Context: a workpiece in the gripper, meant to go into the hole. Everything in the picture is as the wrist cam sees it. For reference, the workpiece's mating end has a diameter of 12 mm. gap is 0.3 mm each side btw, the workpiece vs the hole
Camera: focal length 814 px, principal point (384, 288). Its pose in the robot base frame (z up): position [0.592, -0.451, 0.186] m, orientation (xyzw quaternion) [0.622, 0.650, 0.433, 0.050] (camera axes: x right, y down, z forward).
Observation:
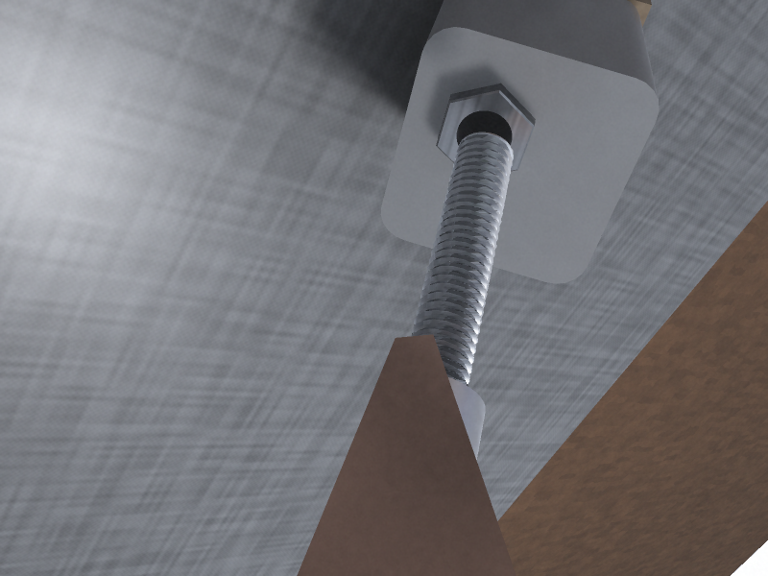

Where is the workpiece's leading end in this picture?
(485, 151)
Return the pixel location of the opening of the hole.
(484, 136)
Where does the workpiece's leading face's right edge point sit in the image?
(512, 156)
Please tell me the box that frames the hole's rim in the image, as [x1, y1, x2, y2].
[456, 110, 512, 161]
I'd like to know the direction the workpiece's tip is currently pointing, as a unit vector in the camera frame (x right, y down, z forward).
[0.23, -0.79, 0.57]
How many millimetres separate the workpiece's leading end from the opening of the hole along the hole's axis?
14.3 mm
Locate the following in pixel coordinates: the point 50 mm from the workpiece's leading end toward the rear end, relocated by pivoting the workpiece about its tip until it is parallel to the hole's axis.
(460, 289)
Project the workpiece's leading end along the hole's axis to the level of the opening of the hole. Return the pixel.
(490, 123)
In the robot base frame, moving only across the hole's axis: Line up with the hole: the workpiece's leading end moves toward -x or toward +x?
+x
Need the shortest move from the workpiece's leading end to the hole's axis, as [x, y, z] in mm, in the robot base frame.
[3.6, -0.4, -0.3]
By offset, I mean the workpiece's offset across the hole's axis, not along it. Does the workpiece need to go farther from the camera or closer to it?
Farther from the camera, by 3.5 mm.
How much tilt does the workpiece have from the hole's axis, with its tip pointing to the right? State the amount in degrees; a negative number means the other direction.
1
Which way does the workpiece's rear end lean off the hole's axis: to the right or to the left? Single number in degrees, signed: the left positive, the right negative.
1
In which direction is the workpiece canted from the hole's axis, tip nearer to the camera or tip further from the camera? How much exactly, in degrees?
Nearer, 18°
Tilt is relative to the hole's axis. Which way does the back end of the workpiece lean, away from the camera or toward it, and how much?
Away from the camera, 18 degrees.
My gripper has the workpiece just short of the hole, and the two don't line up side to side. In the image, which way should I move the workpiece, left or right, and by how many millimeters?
Left, 0.9 mm
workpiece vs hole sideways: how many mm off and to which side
0.9 mm, right
